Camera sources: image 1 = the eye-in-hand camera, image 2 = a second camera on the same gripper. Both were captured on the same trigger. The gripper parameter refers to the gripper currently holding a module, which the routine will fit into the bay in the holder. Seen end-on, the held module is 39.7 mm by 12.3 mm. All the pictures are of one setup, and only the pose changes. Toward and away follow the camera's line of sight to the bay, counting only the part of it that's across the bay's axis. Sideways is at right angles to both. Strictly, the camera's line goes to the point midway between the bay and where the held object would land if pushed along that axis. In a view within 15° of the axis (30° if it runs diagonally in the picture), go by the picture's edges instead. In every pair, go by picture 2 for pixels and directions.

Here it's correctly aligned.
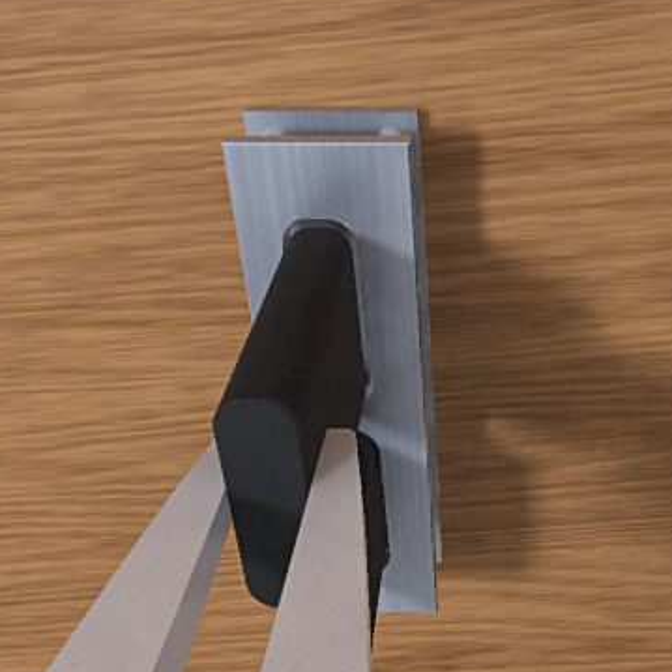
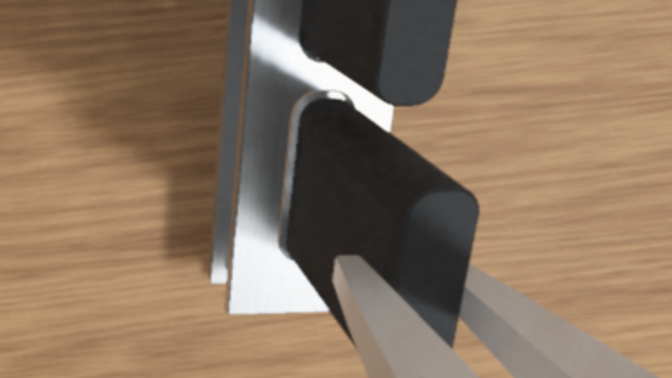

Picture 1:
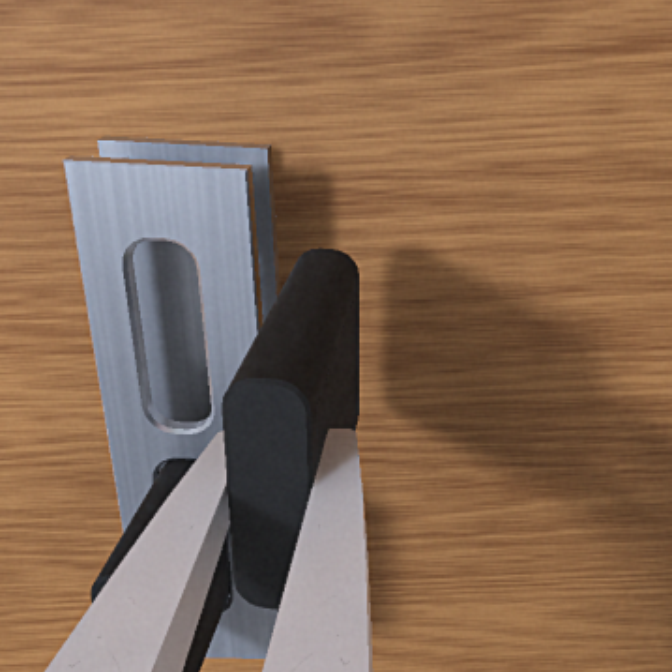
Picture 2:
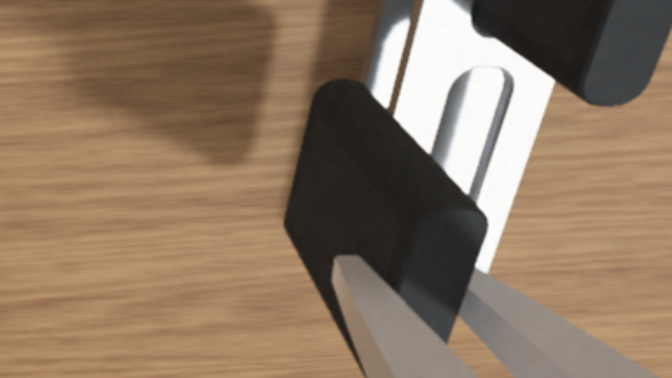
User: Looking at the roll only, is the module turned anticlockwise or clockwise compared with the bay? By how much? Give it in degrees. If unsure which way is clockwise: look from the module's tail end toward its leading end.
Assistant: 1.4° clockwise

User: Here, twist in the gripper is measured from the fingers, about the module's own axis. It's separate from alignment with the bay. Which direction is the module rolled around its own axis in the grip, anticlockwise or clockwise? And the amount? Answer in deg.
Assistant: 4.4° clockwise

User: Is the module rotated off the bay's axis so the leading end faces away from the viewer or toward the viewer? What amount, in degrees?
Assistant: 0.3° away

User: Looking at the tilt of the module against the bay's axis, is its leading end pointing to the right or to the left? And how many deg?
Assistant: 0.0°

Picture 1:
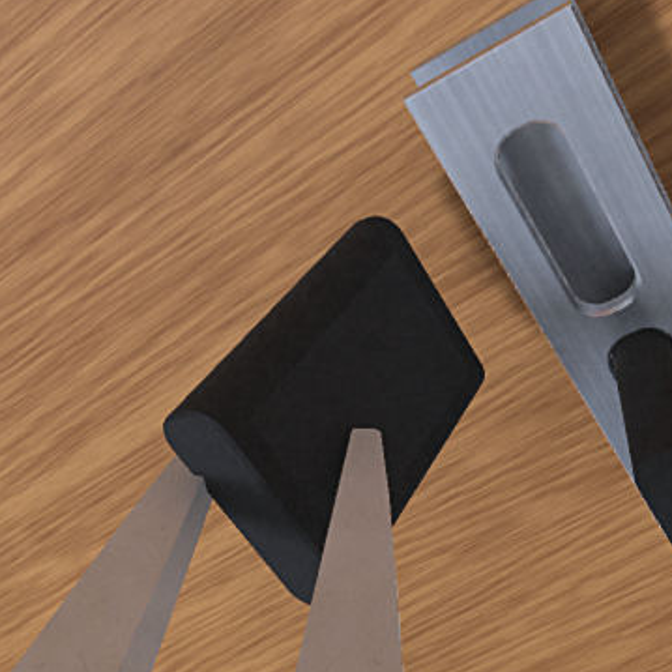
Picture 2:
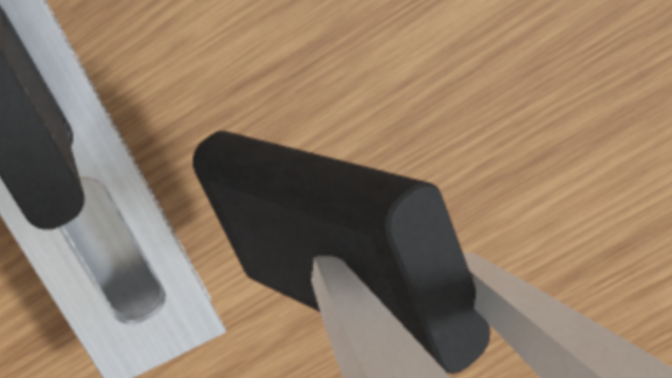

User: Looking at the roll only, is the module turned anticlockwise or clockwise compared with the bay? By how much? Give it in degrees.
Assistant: 0.3° clockwise

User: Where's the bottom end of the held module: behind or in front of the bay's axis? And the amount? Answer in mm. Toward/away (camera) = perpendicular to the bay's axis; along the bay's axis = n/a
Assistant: 0.1 mm in front

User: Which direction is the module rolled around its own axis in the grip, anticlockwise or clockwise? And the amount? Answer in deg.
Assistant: 29.7° anticlockwise

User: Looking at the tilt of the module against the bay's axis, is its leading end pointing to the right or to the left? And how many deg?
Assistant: 21.5° left

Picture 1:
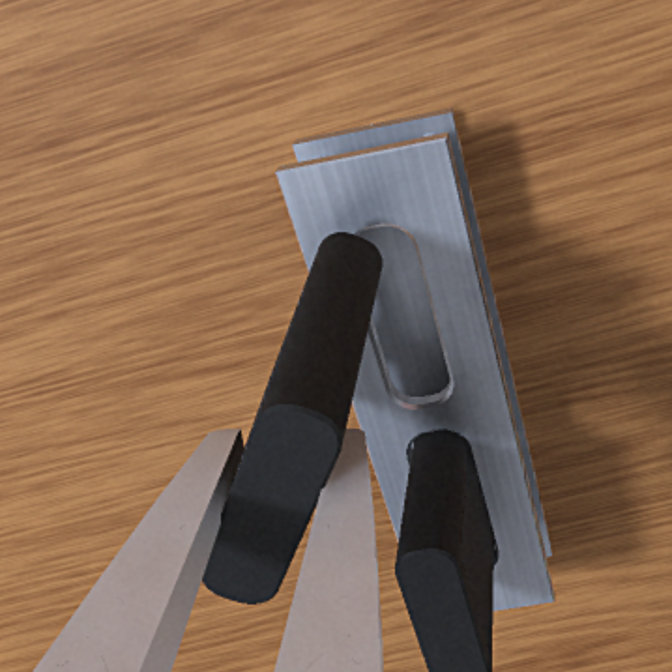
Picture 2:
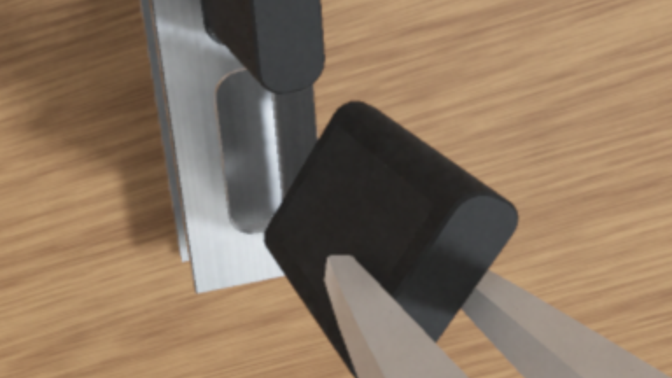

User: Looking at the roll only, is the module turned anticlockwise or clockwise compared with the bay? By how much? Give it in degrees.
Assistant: 36.1° clockwise

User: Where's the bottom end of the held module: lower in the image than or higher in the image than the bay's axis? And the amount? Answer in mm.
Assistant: 3.6 mm lower

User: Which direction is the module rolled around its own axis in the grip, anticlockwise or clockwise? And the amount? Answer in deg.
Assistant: 24.8° clockwise

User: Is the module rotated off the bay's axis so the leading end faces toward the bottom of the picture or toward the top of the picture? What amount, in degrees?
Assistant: 2.8° down

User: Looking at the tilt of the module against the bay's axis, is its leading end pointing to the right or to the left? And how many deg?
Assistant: 0.4° right
